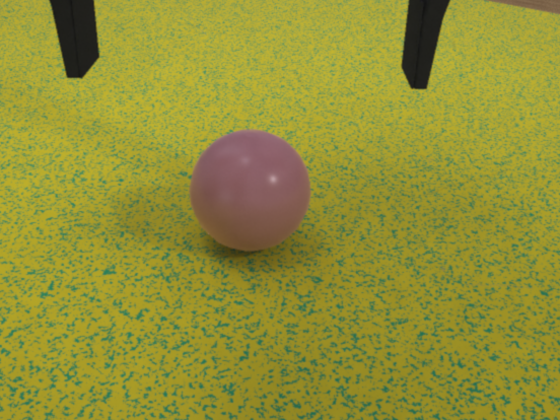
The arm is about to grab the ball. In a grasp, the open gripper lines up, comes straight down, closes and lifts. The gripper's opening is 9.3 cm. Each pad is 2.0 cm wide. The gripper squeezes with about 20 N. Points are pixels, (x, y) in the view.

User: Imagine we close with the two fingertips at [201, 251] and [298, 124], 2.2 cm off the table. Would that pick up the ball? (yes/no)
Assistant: yes
